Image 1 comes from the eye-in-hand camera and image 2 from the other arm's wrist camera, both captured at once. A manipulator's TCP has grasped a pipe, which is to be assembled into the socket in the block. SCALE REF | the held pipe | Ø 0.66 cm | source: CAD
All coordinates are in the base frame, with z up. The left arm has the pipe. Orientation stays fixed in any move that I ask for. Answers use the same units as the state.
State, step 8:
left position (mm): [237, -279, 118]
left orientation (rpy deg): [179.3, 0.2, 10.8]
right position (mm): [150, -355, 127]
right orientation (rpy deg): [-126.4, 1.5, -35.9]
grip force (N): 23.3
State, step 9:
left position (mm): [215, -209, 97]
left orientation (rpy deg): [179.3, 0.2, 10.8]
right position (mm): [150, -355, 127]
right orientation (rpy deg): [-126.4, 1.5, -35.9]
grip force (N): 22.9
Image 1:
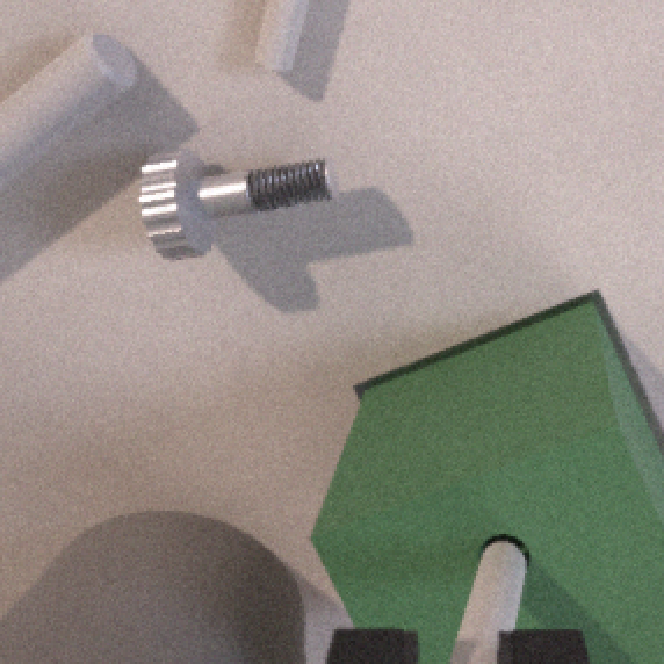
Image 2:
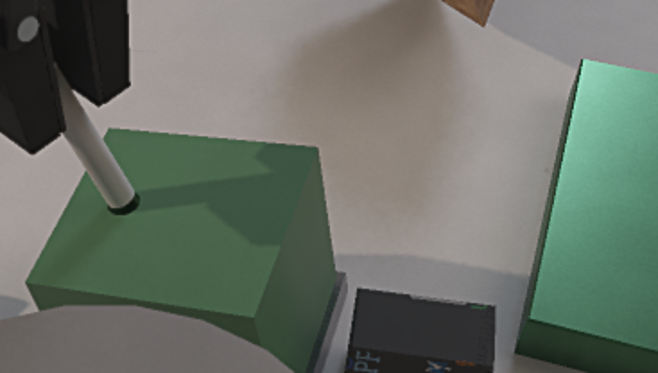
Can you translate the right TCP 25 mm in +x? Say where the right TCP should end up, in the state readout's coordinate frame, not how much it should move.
[175, -355, 127]
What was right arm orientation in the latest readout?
[-126.4, 1.5, -35.9]
